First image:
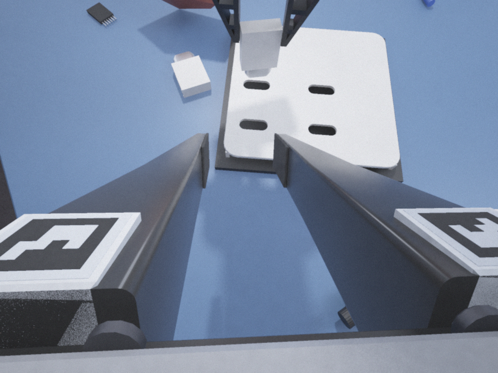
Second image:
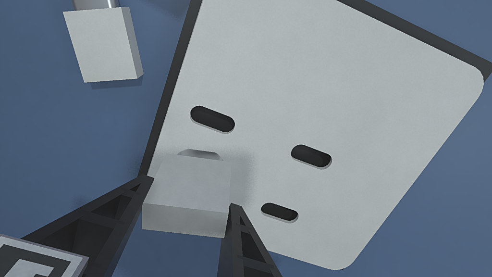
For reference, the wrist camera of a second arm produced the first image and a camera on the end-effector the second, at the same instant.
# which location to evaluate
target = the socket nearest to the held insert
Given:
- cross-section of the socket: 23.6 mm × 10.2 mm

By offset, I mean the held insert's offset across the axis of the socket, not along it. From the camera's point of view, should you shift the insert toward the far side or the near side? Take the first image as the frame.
The far side
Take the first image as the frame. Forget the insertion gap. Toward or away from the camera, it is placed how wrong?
Too much toward the camera
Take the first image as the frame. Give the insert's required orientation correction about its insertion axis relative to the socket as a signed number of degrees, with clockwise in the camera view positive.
13.2°
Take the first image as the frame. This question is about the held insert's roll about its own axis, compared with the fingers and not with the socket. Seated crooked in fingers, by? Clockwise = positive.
-13.2°
